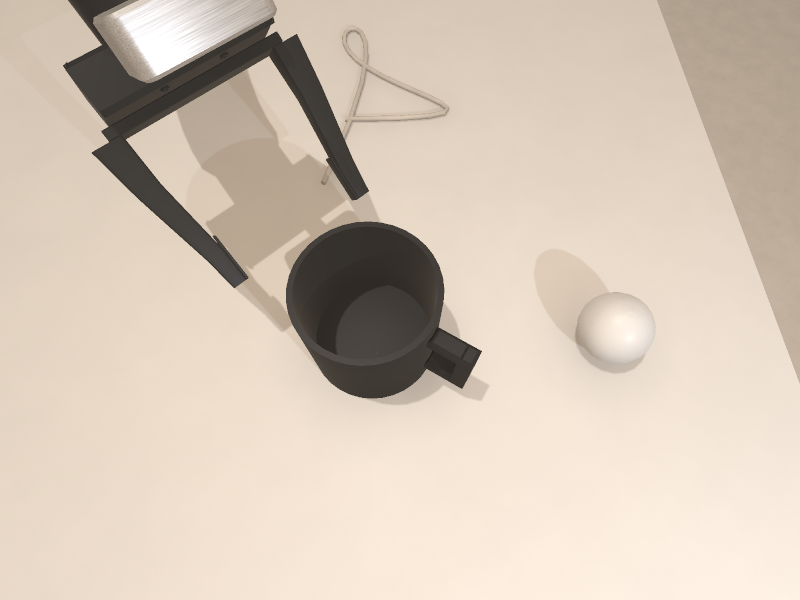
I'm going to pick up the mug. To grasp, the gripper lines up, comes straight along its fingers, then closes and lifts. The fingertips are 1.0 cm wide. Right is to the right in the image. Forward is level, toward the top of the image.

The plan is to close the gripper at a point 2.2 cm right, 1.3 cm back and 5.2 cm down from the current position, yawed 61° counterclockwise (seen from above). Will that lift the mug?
No.
